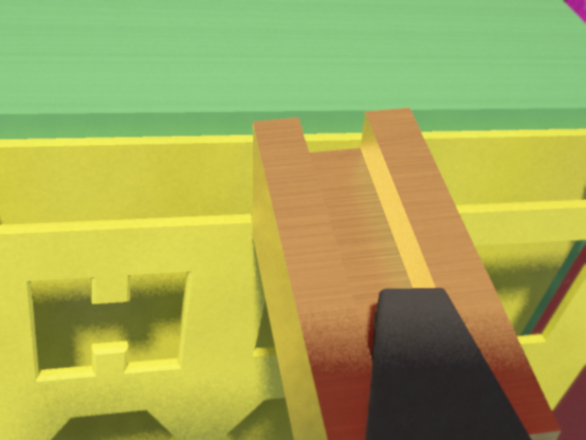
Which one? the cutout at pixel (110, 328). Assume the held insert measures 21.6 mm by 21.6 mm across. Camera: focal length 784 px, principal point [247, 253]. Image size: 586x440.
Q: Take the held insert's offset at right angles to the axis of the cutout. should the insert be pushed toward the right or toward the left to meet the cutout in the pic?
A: toward the left
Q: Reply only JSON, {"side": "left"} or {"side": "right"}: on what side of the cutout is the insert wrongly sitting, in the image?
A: {"side": "right"}
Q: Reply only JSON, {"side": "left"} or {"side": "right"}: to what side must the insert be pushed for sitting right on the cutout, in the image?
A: {"side": "left"}
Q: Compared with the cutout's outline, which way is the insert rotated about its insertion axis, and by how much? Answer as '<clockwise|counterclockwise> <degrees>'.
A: counterclockwise 8
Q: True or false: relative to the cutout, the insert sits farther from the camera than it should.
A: False
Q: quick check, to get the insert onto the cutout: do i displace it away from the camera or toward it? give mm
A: away from the camera, 25 mm
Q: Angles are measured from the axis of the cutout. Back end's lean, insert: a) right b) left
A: b
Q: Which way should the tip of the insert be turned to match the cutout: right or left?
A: Left
